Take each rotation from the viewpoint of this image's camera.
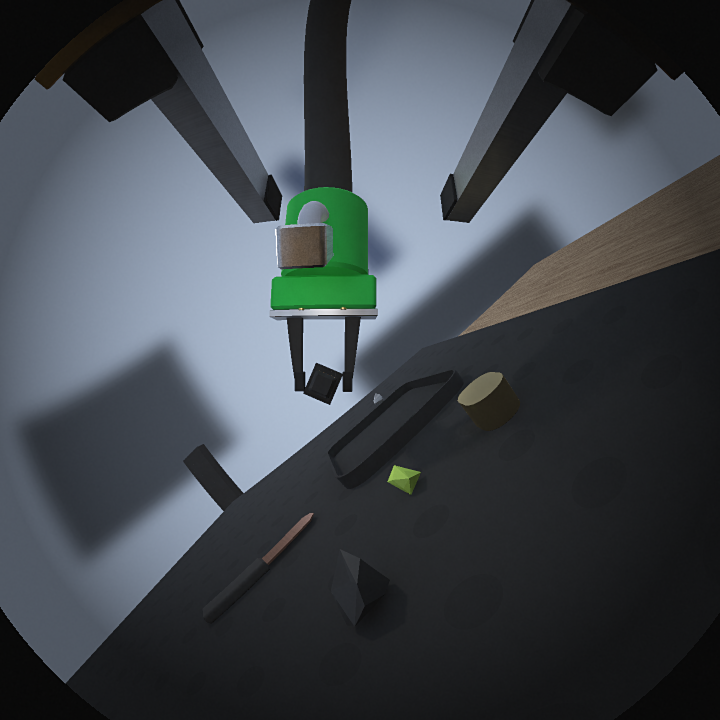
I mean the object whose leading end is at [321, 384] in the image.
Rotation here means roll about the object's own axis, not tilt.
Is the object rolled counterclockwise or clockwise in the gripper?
clockwise
